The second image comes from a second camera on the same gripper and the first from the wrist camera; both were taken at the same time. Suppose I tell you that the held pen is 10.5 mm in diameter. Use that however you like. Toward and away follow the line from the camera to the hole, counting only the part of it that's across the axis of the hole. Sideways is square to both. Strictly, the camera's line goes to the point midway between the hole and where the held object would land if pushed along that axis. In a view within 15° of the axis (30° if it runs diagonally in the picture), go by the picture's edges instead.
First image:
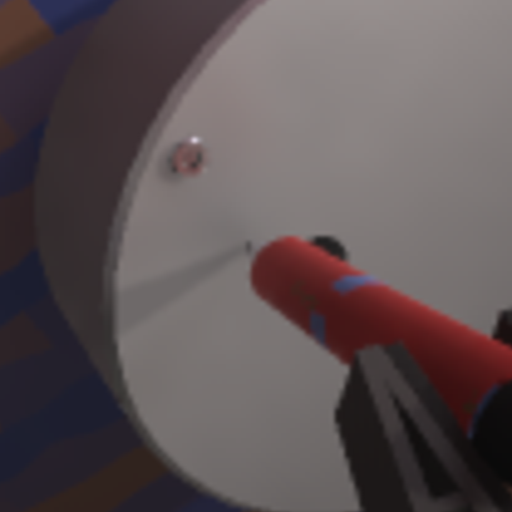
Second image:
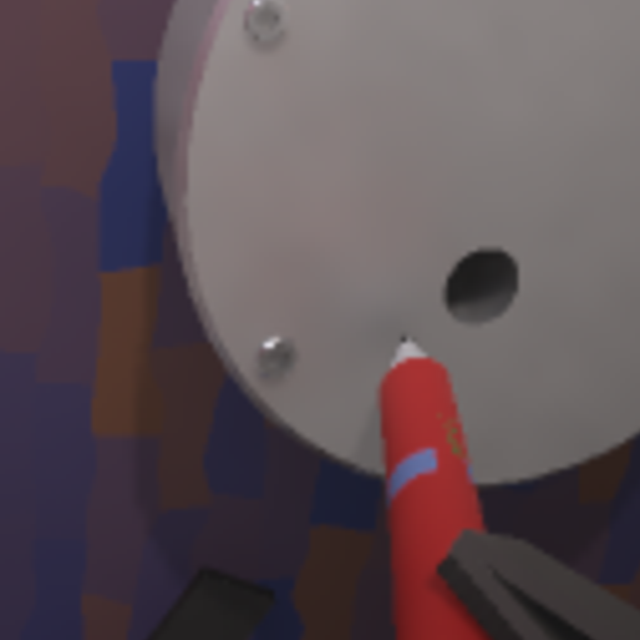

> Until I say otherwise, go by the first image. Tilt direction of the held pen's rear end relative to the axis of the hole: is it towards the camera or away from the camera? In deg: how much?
10° towards
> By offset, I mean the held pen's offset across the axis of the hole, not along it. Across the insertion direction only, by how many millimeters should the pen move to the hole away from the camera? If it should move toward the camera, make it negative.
+14.0 mm
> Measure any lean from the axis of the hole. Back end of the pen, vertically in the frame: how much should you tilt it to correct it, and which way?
2°, down
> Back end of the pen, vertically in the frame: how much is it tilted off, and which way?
2°, up
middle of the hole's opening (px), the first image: [313, 271]
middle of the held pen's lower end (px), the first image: [248, 246]
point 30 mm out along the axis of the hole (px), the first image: [399, 333]
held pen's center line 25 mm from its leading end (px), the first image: [296, 278]
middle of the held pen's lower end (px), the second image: [404, 338]
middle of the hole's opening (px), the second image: [482, 287]
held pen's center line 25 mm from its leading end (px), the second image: [417, 407]
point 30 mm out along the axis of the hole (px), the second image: [550, 353]
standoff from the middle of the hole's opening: 0.2 mm
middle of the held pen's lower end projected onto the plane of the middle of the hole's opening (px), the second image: [404, 338]
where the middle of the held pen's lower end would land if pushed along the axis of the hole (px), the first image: [248, 245]
